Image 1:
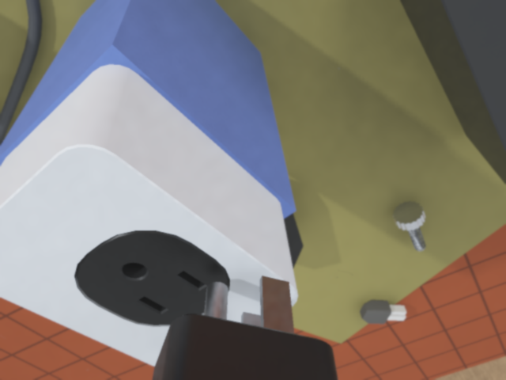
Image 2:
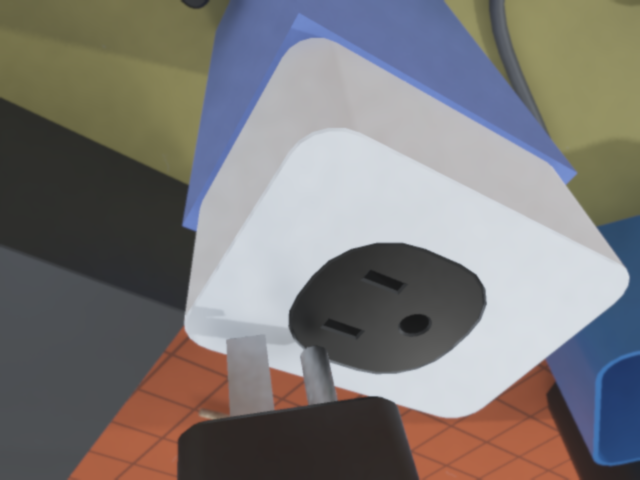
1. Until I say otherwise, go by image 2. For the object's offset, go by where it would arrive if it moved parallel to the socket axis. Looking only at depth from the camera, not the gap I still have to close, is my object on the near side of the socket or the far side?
It's on the far side.
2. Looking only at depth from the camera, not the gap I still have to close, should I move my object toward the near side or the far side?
Toward the near side.
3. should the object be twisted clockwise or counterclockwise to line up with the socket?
clockwise
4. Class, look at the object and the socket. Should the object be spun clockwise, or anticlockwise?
clockwise
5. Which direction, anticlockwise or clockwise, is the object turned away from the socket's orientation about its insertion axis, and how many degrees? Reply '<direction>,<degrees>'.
anticlockwise,31
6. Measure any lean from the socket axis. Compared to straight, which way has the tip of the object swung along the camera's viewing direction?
Toward the camera
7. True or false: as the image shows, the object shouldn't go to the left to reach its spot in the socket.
True
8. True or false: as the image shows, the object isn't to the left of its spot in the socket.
False
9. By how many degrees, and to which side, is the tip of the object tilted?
5° to the left
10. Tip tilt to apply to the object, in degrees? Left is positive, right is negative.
-5°
